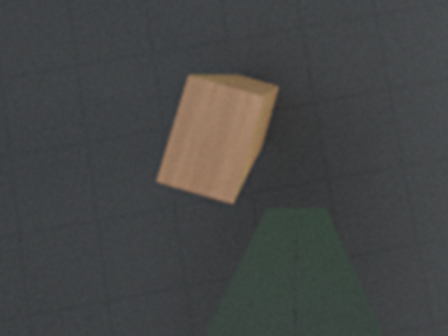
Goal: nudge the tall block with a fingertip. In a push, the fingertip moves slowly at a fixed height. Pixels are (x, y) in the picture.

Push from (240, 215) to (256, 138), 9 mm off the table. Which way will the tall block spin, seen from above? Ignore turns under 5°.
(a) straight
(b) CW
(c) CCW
c

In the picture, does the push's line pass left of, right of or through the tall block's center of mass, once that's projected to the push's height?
Right of it

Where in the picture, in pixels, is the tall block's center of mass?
(234, 120)

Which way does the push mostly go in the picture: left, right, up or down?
up
